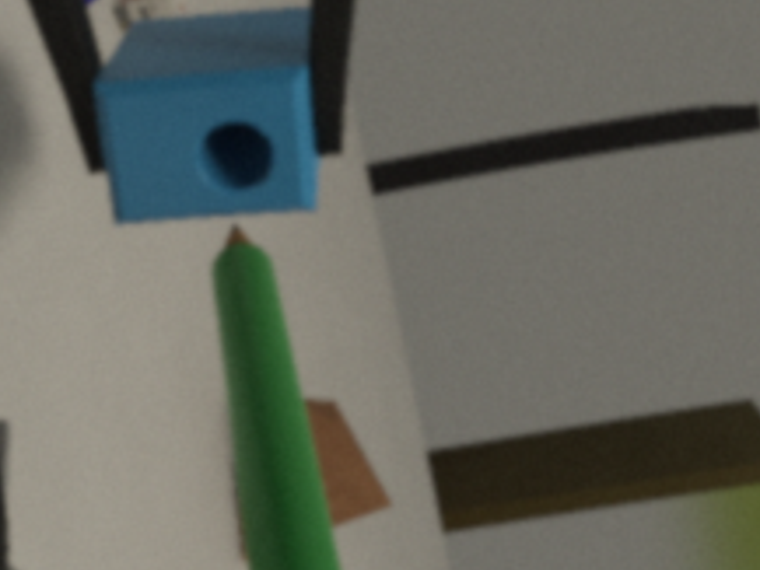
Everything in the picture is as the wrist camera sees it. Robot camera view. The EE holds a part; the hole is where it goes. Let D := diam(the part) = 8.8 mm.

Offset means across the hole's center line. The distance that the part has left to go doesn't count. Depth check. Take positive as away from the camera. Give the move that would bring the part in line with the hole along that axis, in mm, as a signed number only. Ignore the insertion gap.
+5.2
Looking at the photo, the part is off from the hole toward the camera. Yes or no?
Yes
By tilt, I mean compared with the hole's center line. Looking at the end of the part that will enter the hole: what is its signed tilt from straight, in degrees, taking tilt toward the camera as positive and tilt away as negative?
-2°
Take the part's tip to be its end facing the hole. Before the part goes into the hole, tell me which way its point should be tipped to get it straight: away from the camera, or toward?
Toward
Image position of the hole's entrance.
(235, 157)
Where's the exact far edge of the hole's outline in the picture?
(227, 190)
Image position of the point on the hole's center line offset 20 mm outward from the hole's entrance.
(225, 195)
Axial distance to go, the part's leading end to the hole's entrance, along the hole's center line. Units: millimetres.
45.3 mm
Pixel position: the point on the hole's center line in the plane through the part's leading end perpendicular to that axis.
(212, 254)
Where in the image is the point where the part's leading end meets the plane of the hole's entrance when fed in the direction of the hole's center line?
(254, 134)
